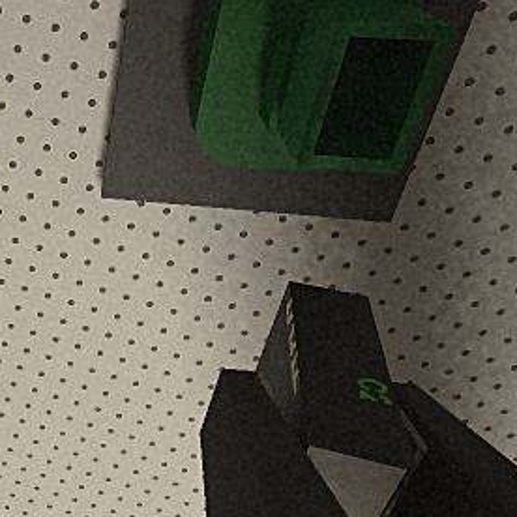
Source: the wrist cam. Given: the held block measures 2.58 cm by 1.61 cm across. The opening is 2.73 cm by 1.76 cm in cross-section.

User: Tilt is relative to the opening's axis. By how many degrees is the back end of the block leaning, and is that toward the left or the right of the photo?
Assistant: 9°, toward the left.

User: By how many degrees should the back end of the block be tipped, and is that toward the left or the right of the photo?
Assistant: 9°, toward the right.

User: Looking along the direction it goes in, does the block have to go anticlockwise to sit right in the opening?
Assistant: Yes

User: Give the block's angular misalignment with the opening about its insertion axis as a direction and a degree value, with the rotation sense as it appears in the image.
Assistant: clockwise 2 deg

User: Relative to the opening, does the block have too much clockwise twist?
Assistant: Yes.

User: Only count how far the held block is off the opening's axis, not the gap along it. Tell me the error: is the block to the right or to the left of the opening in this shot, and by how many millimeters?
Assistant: To the left, 9.6 millimeters

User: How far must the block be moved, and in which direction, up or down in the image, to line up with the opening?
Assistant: 43.6 mm up
